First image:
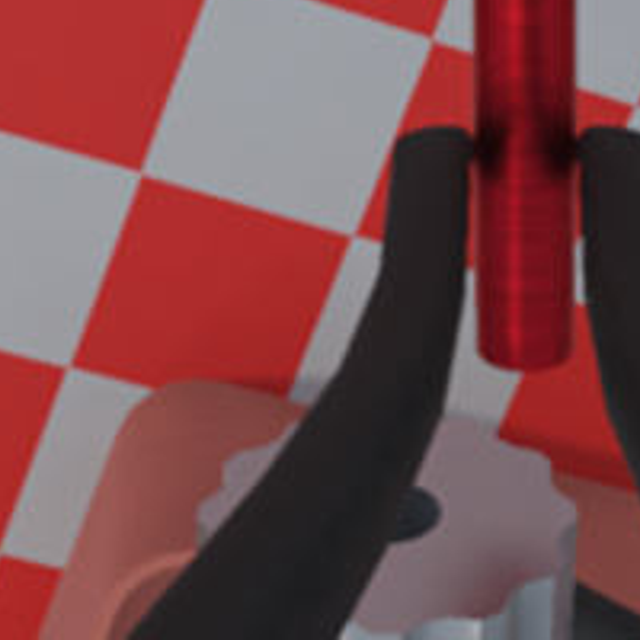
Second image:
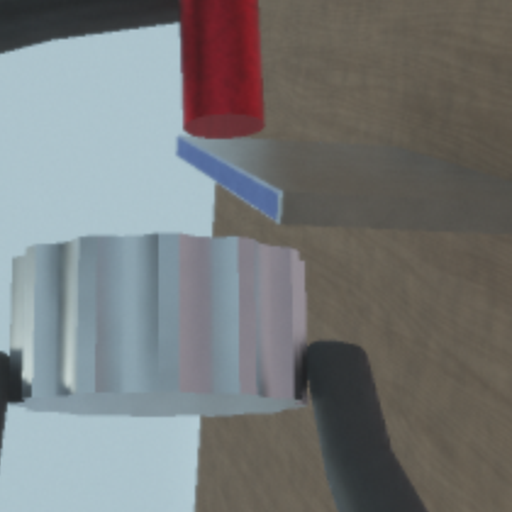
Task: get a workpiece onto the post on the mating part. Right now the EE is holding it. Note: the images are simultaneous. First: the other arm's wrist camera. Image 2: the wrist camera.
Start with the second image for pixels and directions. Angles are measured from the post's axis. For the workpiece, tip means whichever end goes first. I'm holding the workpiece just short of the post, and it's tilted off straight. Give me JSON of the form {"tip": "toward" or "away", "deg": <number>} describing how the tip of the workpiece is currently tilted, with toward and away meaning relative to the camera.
{"tip": "toward", "deg": 2}
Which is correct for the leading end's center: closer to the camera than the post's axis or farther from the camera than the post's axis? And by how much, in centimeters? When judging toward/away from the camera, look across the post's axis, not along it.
farther, 1.05 cm
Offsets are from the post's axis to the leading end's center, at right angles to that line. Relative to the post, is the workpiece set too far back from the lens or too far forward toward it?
Too far back from the lens, 10.5 mm.
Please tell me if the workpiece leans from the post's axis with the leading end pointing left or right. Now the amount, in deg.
right, 2 deg
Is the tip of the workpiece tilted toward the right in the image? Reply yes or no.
yes
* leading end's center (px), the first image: [388, 511]
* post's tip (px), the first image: [524, 345]
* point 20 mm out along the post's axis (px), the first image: [524, 555]
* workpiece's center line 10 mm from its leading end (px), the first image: [386, 619]
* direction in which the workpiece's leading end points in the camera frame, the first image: [0.04, -0.96, -0.28]
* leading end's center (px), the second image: [158, 261]
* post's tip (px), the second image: [224, 126]
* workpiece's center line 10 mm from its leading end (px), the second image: [158, 359]
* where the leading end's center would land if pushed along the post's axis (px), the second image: [156, 159]
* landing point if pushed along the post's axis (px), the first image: [385, 392]
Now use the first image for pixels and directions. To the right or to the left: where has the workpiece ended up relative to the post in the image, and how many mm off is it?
To the left, 11.0 mm
